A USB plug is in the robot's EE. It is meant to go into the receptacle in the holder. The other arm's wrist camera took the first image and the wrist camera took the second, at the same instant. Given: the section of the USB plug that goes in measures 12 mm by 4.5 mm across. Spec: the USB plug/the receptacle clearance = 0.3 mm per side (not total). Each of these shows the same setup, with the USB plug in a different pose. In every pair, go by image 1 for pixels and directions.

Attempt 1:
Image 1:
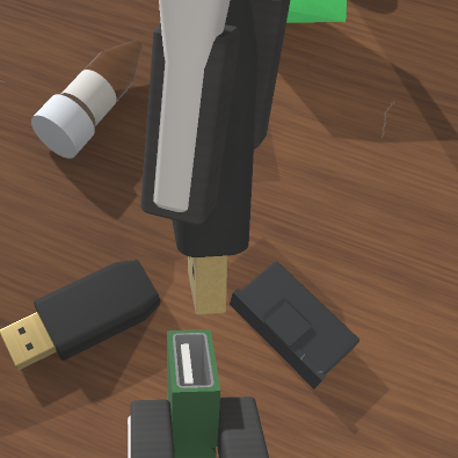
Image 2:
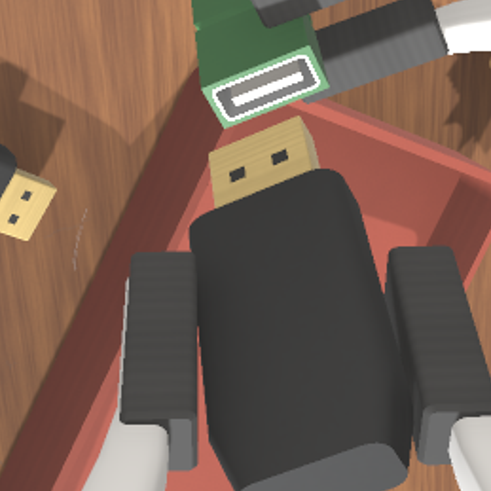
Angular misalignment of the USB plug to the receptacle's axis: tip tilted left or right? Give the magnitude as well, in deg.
right, 2 deg
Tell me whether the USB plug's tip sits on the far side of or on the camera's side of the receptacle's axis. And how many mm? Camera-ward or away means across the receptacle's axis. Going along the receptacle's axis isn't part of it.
far side, 2 mm
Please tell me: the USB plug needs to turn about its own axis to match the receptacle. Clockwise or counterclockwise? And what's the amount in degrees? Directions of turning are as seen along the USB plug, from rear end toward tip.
clockwise, 2 deg
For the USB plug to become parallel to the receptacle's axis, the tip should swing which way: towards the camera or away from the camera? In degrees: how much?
0 deg
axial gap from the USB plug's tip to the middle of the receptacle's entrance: 13 mm

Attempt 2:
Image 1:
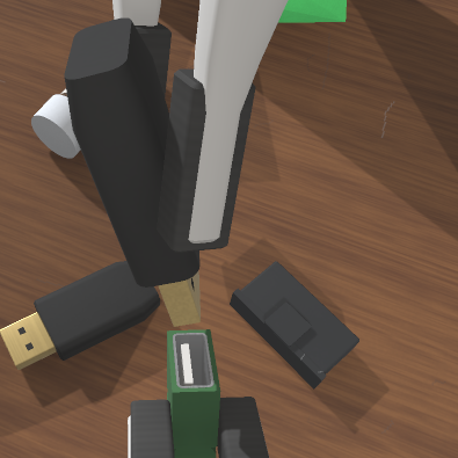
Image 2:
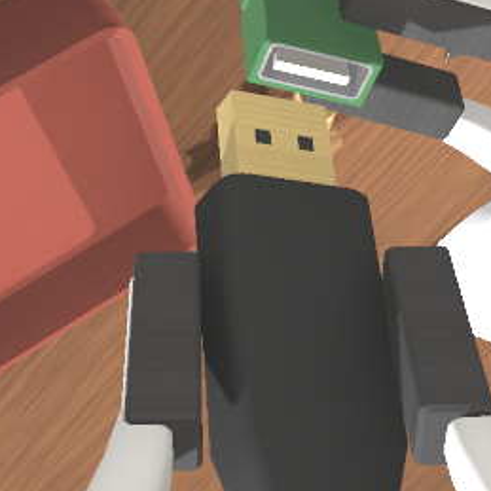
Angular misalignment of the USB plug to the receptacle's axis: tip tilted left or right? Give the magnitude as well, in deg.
right, 15 deg
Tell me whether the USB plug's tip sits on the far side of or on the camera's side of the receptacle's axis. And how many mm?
far side, 6 mm
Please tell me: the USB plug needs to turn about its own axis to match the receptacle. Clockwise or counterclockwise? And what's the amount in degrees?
counterclockwise, 5 deg
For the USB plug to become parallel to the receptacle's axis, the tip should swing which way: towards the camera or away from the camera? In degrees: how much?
towards, 9 deg
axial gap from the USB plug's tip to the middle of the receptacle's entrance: 8 mm

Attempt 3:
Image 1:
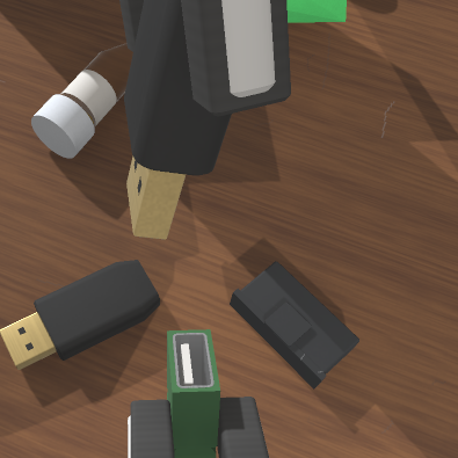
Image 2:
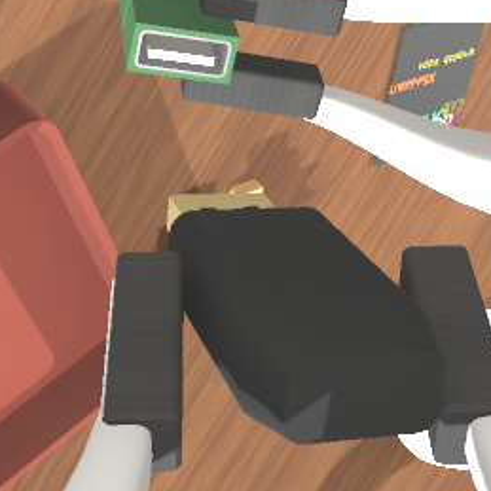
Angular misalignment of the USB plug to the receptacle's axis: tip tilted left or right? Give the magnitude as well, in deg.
left, 13 deg
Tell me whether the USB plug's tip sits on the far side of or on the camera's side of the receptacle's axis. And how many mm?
camera's side, 3 mm
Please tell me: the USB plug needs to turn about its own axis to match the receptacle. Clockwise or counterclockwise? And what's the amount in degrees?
clockwise, 5 deg
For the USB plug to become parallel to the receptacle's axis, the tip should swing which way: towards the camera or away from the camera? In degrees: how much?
towards, 6 deg
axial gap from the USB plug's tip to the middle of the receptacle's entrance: 29 mm

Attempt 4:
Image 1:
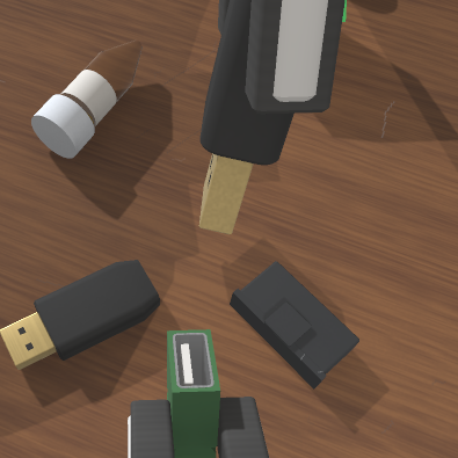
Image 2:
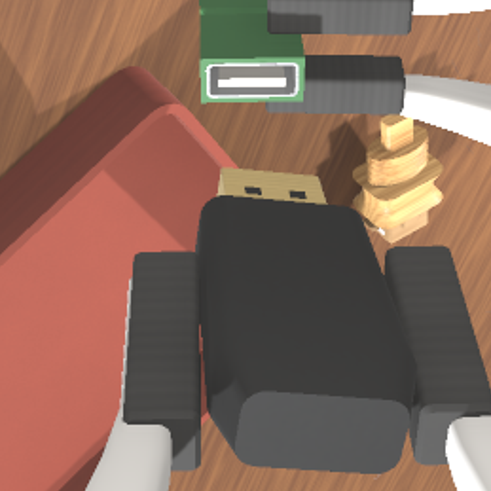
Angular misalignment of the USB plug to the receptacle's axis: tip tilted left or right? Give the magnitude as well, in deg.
left, 11 deg
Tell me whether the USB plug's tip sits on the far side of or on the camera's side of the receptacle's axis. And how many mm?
0 mm
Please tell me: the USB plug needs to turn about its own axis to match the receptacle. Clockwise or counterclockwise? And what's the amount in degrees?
counterclockwise, 9 deg
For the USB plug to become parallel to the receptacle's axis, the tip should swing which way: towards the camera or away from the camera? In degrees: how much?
towards, 1 deg
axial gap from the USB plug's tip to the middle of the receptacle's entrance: 28 mm
